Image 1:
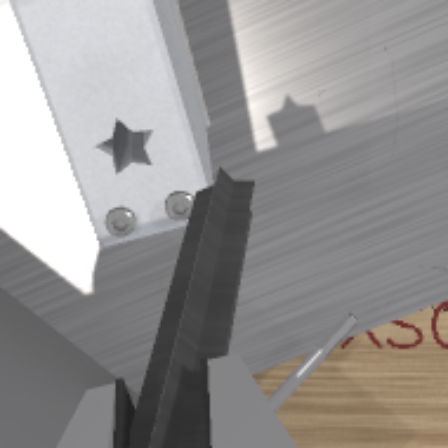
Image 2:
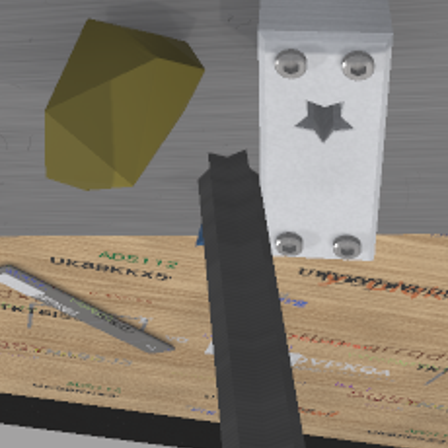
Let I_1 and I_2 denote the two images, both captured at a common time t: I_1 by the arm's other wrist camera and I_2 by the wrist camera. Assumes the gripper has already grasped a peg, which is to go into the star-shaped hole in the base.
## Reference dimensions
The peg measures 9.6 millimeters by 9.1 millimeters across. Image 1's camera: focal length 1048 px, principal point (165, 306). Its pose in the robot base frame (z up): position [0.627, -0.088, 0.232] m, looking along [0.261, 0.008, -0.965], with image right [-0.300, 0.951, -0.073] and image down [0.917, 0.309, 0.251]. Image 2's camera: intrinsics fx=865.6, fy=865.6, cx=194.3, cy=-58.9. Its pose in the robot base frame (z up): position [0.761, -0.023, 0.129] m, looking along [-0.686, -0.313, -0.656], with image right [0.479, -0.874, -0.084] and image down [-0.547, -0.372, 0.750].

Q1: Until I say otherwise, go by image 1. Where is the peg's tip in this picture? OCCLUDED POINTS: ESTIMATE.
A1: (228, 194)
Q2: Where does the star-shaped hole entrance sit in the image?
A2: (126, 147)
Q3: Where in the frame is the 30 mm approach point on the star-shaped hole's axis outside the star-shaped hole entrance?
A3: (122, 228)
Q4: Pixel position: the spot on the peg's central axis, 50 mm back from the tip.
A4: (185, 388)
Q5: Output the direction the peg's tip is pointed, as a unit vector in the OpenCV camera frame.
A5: [0.15, -0.55, 0.82]
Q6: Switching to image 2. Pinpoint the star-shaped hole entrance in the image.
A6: (324, 120)
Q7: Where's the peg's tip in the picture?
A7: (227, 168)
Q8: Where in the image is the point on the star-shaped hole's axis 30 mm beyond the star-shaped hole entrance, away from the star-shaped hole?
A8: (329, 263)
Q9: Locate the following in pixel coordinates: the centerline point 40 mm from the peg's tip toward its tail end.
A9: (261, 421)
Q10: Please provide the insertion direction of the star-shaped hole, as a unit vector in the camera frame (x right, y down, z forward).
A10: [0.10, -0.51, 0.85]
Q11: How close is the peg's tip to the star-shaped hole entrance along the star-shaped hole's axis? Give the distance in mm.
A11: 17.3 mm
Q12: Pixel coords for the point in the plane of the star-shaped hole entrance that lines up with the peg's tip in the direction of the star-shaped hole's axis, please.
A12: (234, 95)
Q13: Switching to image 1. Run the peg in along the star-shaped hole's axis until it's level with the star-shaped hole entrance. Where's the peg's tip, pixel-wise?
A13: (221, 150)
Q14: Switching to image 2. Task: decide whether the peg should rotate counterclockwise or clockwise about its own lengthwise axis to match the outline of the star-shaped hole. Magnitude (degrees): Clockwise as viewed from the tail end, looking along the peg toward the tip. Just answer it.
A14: 0°
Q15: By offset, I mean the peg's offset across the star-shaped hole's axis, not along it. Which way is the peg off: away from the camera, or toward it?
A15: toward
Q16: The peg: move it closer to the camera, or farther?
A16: Farther
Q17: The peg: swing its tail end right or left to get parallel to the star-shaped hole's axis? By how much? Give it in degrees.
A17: left, 10°
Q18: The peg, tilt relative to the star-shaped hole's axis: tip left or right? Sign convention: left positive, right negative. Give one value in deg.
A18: 10
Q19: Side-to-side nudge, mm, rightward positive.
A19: 15.6 mm
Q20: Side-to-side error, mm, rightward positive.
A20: -15.6 mm
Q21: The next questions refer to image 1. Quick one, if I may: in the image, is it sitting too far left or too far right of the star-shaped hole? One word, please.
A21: right
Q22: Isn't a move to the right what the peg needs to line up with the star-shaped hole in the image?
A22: No
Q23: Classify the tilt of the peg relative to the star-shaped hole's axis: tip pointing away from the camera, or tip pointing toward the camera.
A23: toward
